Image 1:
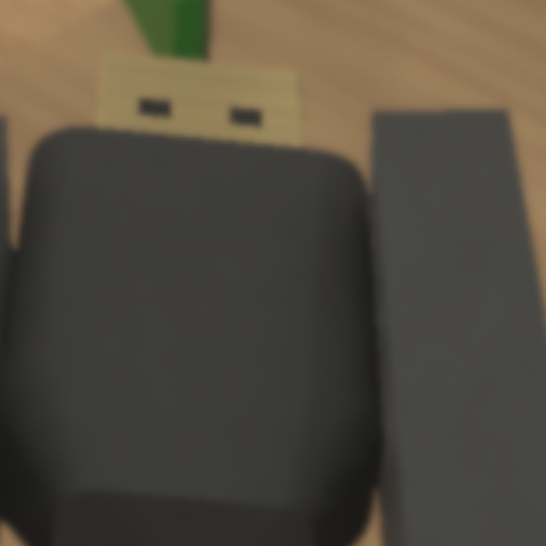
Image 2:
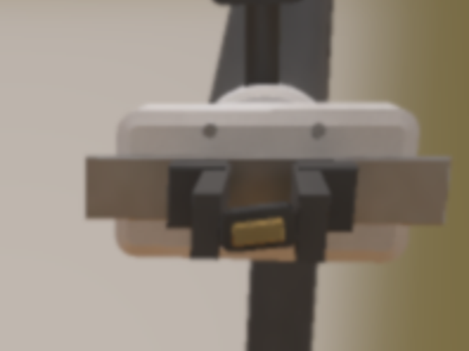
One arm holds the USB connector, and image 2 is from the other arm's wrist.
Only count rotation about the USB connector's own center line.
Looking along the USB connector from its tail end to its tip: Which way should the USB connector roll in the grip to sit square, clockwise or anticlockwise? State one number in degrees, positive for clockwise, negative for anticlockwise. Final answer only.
-8
